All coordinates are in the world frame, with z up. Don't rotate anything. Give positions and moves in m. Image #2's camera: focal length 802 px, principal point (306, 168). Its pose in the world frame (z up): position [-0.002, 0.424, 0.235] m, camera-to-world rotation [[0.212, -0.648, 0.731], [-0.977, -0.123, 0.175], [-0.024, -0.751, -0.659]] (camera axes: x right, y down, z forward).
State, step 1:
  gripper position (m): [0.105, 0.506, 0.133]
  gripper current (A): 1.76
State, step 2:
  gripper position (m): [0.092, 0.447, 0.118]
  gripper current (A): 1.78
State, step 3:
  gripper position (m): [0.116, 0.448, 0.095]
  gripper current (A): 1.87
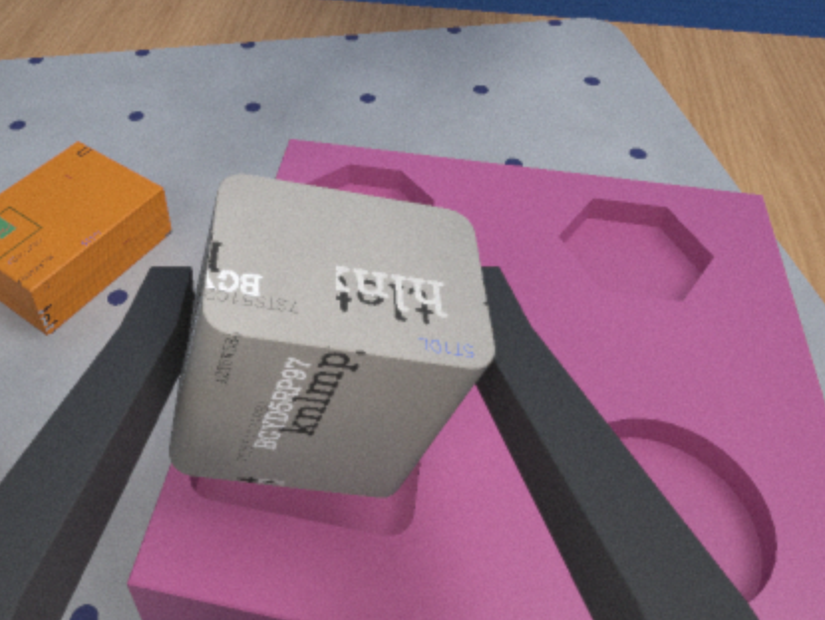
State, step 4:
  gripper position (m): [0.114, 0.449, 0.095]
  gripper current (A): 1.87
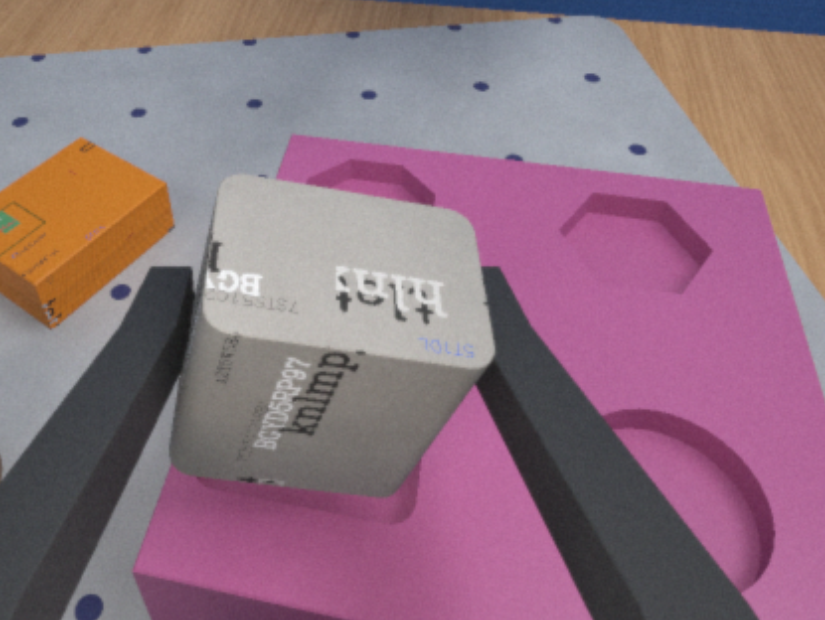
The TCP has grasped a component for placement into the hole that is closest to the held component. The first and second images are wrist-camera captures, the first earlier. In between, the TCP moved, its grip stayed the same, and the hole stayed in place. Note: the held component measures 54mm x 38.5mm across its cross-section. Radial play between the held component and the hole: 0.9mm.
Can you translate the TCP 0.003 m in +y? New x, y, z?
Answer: [0.114, 0.452, 0.095]
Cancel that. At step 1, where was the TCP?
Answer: [0.105, 0.506, 0.133]
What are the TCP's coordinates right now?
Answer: [0.114, 0.449, 0.095]
